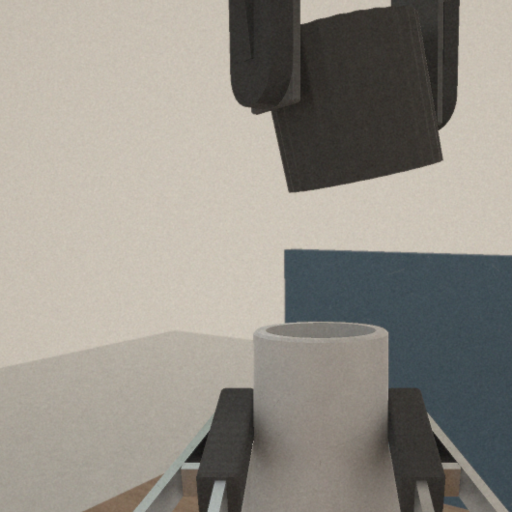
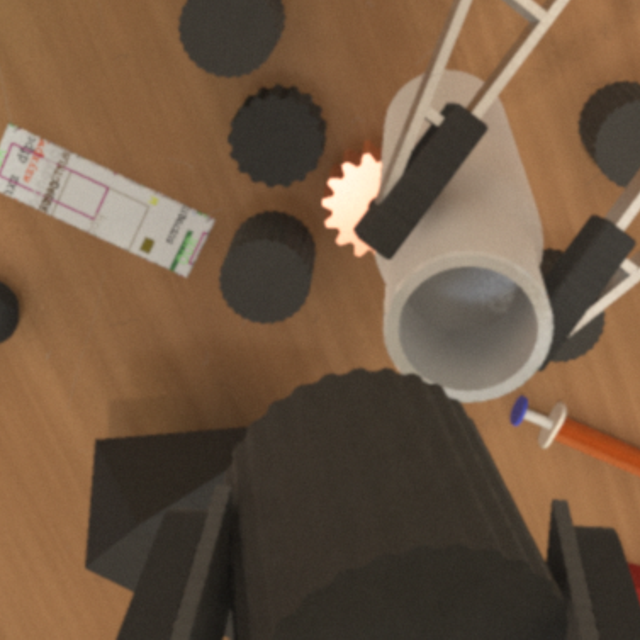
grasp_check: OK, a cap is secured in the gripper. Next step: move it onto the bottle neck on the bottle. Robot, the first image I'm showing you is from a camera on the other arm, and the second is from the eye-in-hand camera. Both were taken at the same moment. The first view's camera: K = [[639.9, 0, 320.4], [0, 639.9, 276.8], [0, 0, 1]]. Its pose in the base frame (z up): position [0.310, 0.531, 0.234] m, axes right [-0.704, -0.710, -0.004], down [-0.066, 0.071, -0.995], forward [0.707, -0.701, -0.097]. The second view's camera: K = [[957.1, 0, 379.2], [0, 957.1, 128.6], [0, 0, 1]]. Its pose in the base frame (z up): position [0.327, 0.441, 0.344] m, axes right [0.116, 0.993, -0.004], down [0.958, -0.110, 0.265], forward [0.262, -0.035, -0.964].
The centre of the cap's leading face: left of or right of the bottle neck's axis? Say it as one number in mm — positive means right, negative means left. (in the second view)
-15.4

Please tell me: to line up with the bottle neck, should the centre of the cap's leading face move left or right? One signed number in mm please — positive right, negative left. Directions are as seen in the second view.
15.4

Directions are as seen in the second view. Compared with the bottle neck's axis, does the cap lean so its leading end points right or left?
Left

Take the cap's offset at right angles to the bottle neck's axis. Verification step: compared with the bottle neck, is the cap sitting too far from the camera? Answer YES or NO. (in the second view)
YES

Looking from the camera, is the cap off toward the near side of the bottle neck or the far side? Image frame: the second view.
Far side

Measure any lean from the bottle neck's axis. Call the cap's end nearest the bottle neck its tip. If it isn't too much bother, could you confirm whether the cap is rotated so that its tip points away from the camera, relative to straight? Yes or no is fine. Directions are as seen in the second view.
No

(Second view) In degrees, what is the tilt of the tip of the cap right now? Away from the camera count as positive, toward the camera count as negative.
-1.6°
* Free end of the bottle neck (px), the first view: (320, 329)
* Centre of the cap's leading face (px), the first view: (364, 176)
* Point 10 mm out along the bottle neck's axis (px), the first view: (320, 277)
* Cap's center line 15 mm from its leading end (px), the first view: (350, 104)
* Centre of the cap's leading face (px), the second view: (356, 483)
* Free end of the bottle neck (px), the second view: (468, 330)
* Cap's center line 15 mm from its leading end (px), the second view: (382, 573)
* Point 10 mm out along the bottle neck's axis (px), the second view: (471, 364)
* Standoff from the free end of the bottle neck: 30.7 mm
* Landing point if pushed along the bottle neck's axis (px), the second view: (367, 354)
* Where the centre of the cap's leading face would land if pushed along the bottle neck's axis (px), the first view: (364, 321)

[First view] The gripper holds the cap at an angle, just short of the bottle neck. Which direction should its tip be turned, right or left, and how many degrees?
Left, 11.6 degrees

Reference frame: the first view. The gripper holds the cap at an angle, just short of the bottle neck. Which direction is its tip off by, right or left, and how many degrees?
Right, 11.6 degrees
